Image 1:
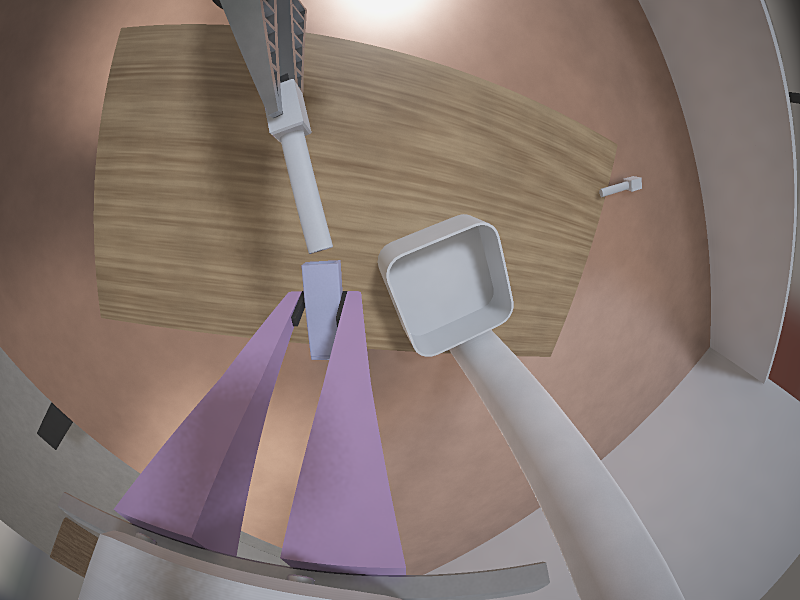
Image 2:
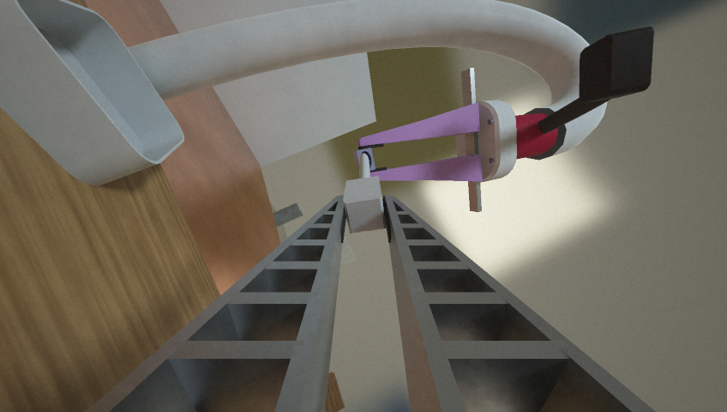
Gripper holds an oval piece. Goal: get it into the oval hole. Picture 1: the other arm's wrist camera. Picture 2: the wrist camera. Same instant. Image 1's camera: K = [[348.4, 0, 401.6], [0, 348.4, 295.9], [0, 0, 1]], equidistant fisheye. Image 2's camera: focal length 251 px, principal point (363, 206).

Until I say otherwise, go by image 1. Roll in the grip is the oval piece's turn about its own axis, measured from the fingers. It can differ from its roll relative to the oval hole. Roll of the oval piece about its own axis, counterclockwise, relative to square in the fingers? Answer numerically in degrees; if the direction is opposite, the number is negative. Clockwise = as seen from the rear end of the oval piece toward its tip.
9
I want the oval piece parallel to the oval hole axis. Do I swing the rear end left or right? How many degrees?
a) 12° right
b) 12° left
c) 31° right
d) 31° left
a
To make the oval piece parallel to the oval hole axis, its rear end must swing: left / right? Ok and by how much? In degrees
right, 12°
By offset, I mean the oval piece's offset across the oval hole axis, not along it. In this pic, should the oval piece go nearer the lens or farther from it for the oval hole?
Nearer
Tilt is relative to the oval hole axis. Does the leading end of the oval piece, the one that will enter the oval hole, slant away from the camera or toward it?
toward
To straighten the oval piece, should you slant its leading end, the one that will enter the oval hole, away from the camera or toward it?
away
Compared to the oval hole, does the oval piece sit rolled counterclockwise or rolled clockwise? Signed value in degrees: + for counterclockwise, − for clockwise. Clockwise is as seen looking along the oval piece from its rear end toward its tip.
-3
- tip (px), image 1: (321, 250)
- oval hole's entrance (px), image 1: (321, 262)
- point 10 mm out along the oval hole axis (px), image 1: (319, 239)
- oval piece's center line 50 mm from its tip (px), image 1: (294, 146)
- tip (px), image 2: (364, 161)
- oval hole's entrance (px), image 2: (366, 160)
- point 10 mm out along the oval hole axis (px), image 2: (367, 160)
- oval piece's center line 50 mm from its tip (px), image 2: (364, 187)
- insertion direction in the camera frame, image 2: [-0.08, -0.20, 0.98]
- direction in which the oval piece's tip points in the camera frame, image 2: [0.00, -0.44, 0.90]
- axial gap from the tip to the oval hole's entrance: 5 mm
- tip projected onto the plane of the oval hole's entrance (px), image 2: (363, 160)
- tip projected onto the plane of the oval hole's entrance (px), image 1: (321, 262)
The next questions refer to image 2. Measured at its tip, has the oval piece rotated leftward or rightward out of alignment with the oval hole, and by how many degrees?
Rightward, 5°
